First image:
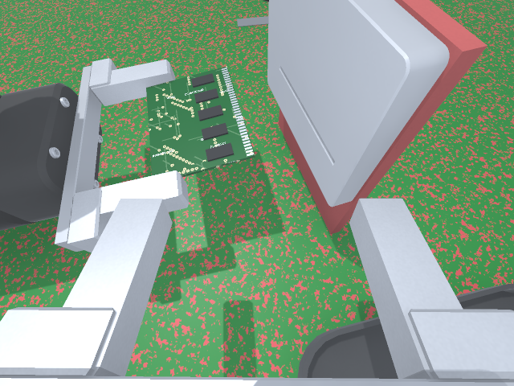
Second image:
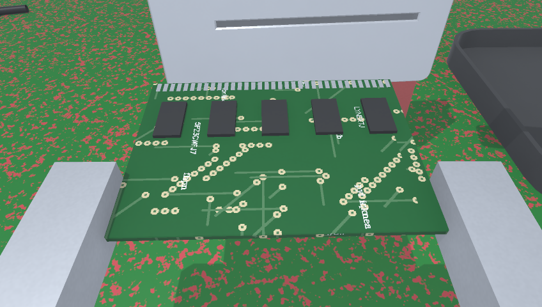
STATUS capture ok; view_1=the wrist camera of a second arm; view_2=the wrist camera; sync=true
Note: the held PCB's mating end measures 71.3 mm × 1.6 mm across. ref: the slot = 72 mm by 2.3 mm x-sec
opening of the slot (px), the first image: [303, 108]
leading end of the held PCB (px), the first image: [239, 106]
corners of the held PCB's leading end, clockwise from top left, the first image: [227, 67], [254, 152], [254, 154], [228, 69]
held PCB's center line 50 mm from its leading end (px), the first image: [152, 129]
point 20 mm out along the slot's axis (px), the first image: [266, 117]
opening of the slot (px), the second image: [318, 20]
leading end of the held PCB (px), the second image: [272, 83]
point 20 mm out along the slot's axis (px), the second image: [328, 47]
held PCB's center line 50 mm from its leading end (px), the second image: [277, 228]
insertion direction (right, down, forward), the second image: [-0.07, -0.68, 0.73]
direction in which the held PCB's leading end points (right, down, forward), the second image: [-0.02, -0.74, 0.67]
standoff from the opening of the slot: 29.6 mm
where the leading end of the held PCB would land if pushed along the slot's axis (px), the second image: [266, 39]
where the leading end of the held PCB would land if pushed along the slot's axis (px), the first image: [289, 94]

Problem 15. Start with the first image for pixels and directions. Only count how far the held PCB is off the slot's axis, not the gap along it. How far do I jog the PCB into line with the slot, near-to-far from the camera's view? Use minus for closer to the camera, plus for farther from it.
-17.5 mm

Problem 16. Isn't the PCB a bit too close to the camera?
No

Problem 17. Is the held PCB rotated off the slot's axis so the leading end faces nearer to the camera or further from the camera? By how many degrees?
nearer, 6°

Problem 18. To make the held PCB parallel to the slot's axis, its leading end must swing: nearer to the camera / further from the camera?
further

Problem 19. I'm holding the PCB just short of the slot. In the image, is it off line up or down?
up

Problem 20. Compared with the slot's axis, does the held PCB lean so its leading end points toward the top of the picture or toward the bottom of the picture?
up

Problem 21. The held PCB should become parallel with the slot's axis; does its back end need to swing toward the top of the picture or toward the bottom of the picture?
up

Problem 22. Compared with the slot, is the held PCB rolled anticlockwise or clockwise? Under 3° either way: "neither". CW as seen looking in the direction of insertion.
neither

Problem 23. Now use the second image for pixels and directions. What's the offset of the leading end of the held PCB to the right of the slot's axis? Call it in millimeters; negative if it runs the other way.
-19.6

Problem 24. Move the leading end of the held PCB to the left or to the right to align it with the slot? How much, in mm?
right, 19.6 mm

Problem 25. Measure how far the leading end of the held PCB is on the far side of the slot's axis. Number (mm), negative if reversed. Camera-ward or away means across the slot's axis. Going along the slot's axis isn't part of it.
0.9
